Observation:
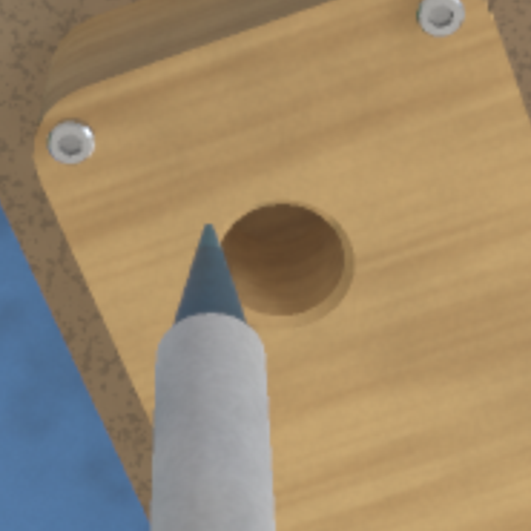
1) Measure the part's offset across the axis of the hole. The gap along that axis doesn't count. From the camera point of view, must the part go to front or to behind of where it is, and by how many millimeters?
To behind, 9.2 mm
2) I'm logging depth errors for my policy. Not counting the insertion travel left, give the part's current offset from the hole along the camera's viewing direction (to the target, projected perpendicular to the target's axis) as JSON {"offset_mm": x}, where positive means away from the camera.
{"offset_mm": -9.2}
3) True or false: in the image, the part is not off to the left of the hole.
False
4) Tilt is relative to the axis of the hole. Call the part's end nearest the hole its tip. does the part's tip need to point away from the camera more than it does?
yes
